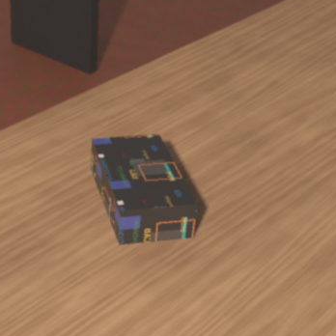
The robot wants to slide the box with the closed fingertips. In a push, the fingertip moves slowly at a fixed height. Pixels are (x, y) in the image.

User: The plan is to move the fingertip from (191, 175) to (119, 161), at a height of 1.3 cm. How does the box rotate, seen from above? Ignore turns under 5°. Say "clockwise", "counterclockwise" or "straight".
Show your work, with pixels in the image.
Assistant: In the image, it goes mostly left.
The center of mass is at (140, 185).
The push's line passes above the center of mass.
Pushing left, above the center of mass, turns it counterclockwise.
Answer: counterclockwise
